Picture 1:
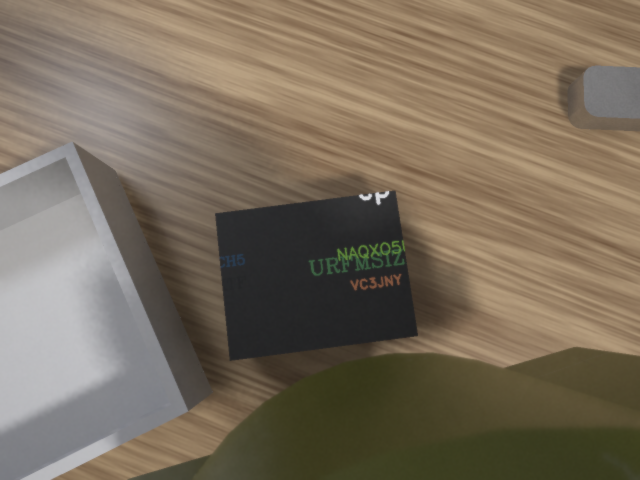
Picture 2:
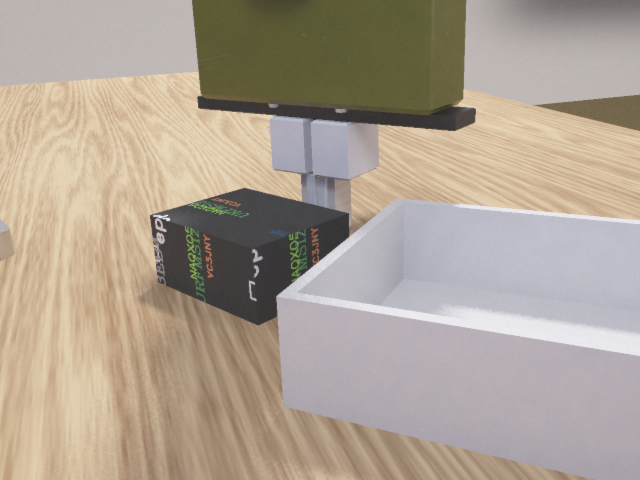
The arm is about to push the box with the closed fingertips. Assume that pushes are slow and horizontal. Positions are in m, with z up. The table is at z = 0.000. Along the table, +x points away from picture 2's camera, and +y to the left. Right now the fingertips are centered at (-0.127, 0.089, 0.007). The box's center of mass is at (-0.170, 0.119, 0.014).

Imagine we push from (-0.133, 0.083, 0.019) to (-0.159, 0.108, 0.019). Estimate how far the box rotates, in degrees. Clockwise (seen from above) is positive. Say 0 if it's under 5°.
0
